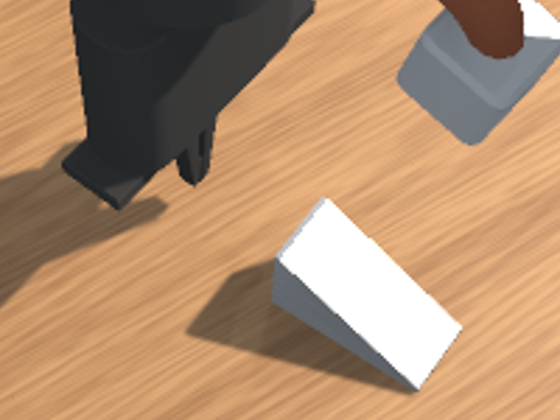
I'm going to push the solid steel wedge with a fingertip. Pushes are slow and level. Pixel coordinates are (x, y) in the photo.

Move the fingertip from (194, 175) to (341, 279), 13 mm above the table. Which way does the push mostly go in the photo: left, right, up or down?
right

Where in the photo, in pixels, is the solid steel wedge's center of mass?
(348, 289)

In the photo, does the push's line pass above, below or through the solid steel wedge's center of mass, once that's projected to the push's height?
Through it

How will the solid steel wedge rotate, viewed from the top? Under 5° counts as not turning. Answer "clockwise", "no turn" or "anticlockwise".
no turn
